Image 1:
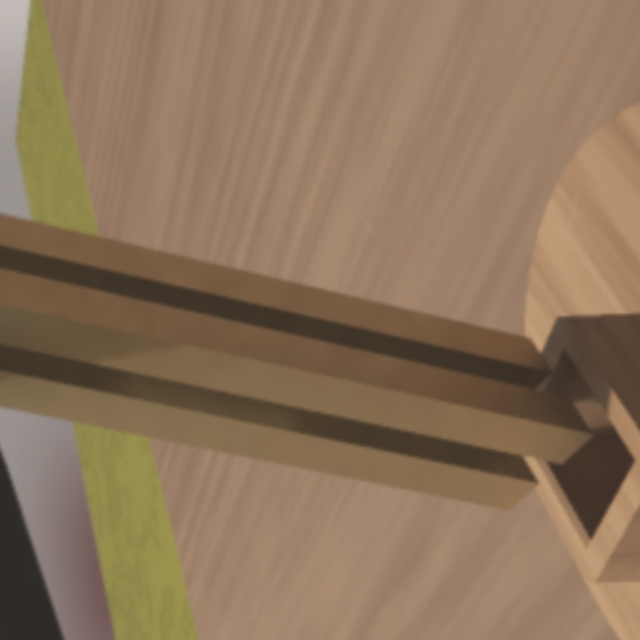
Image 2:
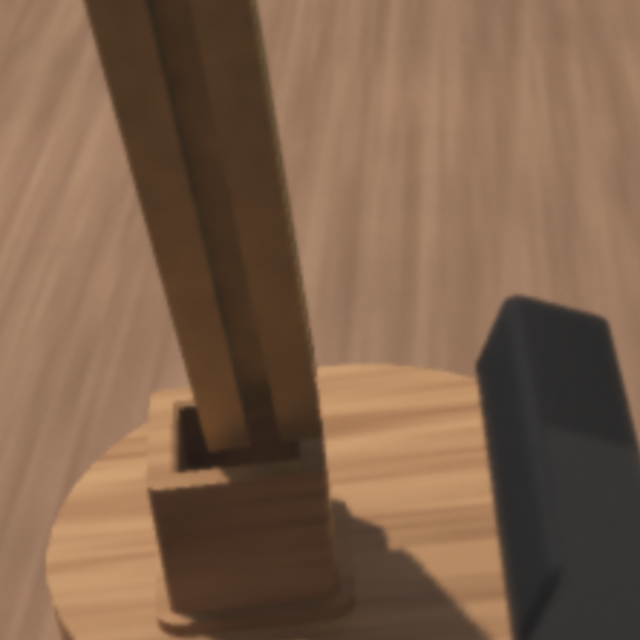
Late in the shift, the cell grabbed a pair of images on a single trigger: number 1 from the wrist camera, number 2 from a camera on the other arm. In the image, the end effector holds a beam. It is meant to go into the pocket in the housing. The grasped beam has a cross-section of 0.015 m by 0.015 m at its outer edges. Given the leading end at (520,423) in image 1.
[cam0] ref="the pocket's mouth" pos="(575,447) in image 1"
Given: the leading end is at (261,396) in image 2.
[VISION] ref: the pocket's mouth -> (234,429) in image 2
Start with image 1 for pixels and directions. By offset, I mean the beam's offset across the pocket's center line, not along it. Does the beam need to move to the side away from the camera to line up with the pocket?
No
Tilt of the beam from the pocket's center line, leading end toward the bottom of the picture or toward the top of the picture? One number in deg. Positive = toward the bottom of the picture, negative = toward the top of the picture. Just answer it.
12
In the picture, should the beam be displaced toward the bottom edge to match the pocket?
Yes
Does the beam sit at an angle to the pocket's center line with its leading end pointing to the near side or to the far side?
Far side
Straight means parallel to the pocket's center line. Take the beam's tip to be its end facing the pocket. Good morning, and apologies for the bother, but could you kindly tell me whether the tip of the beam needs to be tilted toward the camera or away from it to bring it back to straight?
Toward
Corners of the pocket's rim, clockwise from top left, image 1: (565,355), (630,459), (585,541), (526,438)
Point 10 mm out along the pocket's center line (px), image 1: (489,450)
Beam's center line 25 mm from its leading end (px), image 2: (236,277)
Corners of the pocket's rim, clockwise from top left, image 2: (177,403), (290,391), (295,457), (176,470)
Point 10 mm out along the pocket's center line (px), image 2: (225,366)
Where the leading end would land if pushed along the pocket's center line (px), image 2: (265,424)
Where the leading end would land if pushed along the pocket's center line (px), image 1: (558,422)
